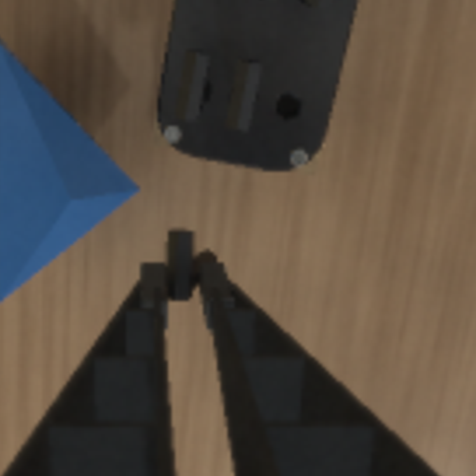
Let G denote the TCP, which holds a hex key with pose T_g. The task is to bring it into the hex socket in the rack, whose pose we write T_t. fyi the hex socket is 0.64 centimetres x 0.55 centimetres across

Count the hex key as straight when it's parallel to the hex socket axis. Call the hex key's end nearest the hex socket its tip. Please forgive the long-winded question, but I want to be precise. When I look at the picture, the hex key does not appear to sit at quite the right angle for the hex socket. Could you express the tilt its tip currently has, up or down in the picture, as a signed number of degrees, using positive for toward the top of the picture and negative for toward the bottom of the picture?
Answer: -10°

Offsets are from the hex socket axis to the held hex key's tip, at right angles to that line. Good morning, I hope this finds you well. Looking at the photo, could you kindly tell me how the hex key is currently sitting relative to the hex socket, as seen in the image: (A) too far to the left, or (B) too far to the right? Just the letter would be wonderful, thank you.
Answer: A

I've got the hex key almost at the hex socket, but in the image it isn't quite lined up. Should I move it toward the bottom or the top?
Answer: top

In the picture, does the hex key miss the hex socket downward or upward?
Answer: It misses downward in the picture.

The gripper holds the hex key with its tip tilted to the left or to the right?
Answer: The tip is tilted to the right.

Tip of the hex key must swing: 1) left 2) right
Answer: 1
